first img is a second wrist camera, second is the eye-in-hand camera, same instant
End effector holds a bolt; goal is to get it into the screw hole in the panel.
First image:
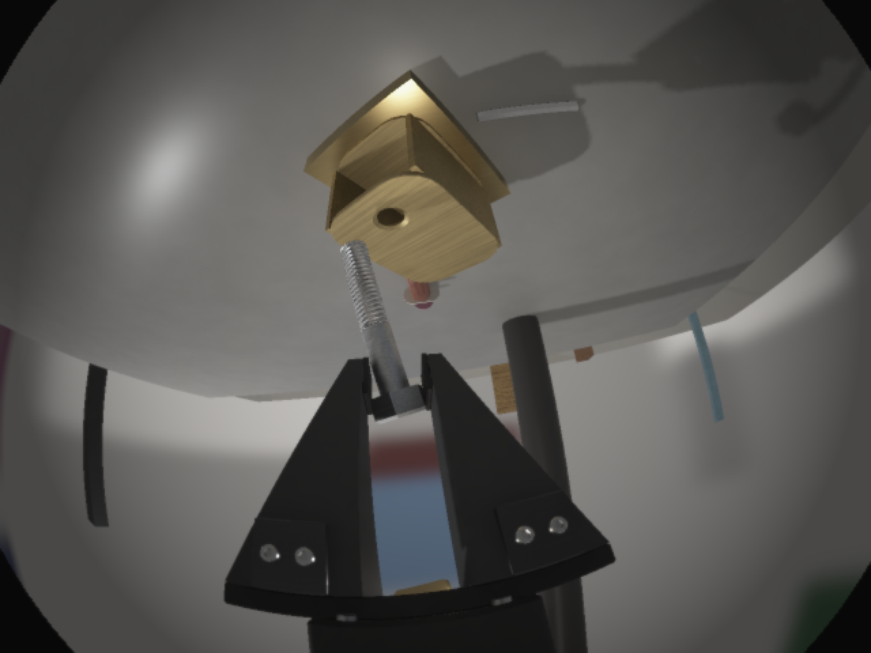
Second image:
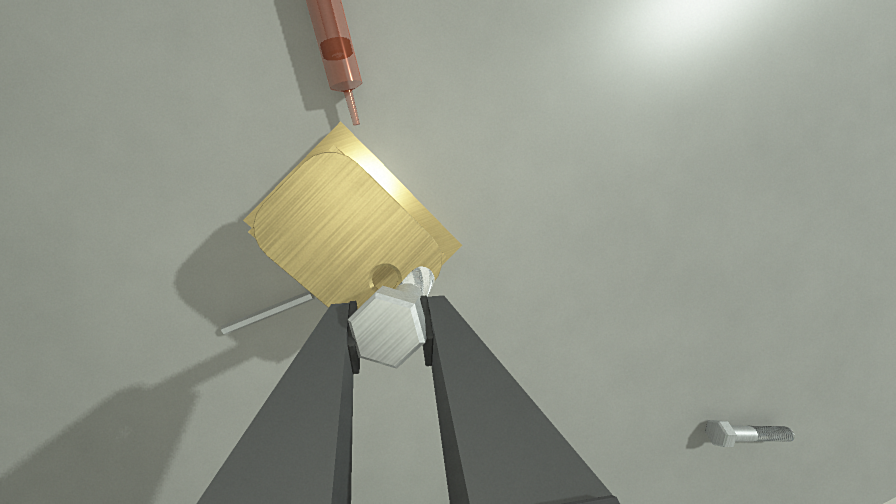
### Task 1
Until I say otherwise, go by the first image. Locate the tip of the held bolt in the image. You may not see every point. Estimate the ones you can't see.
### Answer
[353, 247]

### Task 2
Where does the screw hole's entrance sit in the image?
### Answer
[390, 219]

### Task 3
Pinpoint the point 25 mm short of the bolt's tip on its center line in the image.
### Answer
[367, 298]

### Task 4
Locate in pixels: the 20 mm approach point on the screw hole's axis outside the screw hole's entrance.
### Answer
[392, 255]

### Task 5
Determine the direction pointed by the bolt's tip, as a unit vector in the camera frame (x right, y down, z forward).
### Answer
[-0.33, -0.91, 0.27]

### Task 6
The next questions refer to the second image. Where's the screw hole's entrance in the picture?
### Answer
[385, 279]

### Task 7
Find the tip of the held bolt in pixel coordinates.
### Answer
[421, 278]

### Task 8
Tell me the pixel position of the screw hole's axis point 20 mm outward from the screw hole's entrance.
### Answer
[385, 291]

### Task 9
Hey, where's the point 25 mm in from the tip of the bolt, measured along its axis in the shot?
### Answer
[413, 291]

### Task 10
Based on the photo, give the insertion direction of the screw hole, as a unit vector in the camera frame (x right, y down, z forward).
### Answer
[-0.16, -0.18, 0.97]

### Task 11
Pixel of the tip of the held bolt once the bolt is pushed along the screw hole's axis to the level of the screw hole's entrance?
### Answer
[419, 272]

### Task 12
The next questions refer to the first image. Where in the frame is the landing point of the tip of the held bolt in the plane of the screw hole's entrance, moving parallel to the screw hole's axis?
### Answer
[354, 225]

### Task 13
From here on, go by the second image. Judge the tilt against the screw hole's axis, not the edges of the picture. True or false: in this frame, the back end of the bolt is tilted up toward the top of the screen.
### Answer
True

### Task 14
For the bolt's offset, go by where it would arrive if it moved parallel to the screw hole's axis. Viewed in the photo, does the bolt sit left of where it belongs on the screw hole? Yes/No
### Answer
No

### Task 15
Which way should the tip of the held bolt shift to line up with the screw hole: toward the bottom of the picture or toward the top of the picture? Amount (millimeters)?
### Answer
down, 3.0 mm

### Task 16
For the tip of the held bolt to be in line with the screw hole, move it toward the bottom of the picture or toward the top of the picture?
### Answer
down

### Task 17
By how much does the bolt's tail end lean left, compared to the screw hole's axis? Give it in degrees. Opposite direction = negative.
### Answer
+13.6

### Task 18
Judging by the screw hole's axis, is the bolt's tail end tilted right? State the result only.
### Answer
no
